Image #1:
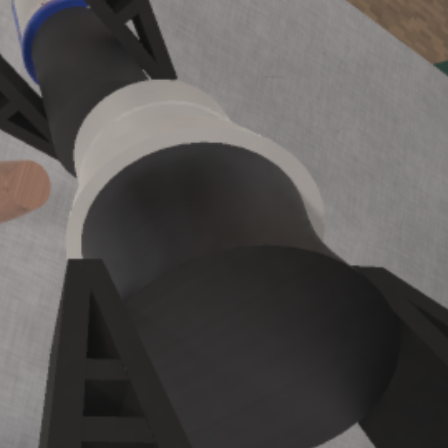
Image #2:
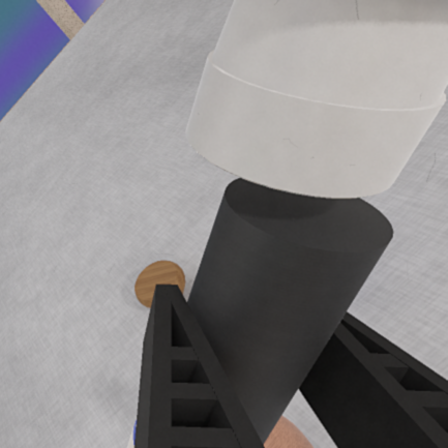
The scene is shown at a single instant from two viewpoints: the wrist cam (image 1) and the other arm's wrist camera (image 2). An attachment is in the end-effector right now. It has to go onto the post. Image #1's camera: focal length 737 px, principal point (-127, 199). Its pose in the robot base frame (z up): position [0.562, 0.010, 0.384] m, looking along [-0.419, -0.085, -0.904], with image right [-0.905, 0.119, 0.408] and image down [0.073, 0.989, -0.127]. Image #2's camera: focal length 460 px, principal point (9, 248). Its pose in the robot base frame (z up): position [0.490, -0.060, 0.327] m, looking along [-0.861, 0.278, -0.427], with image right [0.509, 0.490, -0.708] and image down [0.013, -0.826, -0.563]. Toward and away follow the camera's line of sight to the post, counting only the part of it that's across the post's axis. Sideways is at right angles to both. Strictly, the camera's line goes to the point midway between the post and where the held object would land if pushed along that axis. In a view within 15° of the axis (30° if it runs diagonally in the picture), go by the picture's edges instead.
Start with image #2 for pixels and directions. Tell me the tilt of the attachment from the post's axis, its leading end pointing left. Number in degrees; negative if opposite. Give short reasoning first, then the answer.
Leading end at (282, 150)
10 mm back along its center line: (310, 86)
If it were straight, that would be at (307, 86)
The difference has a component of 2.7 px right
At about 7.74 px/mm, that's 2.7 / 7.74 = 0.3 mm
Its tail end leans asin(0.3 / 10) = 2° that way, so its leading end points left
=> +2
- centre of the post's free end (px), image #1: (112, 135)
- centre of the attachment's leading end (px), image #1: (150, 151)
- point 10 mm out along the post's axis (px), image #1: (120, 154)
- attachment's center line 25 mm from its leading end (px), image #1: (176, 209)
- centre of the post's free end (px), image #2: (304, 207)
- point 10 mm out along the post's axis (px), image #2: (330, 150)
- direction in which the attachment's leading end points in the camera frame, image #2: [-0.05, 0.79, 0.61]
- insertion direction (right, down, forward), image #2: [-0.02, 0.81, 0.59]
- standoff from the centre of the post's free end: 8.0 mm
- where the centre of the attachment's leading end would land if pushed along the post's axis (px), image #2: (264, 194)
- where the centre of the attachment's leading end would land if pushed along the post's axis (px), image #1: (142, 135)
